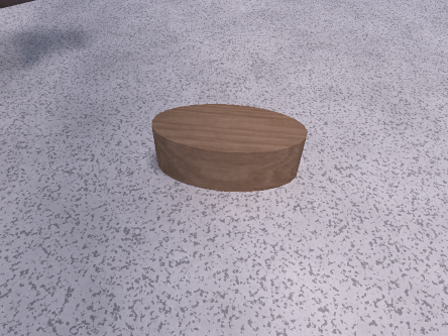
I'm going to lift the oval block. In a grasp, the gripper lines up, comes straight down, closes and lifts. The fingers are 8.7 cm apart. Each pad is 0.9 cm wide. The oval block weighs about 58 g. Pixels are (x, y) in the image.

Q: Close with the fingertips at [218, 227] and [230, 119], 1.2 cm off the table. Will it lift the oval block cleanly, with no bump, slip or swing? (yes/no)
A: yes
